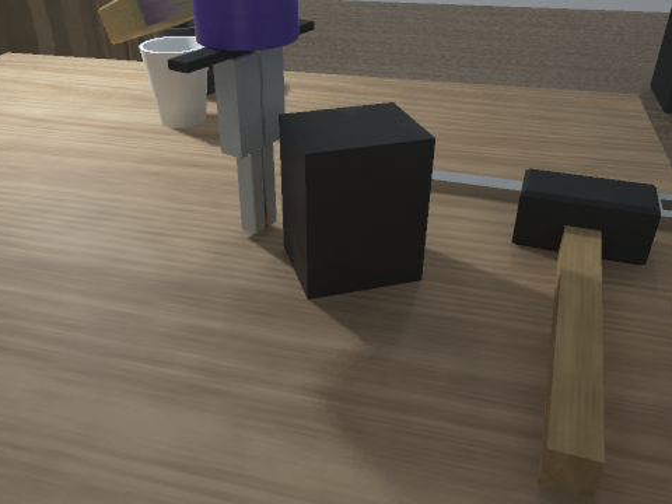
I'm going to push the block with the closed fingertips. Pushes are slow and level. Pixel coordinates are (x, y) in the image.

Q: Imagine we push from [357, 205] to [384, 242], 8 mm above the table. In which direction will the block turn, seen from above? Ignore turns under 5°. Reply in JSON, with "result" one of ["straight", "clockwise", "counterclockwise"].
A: {"result": "clockwise"}
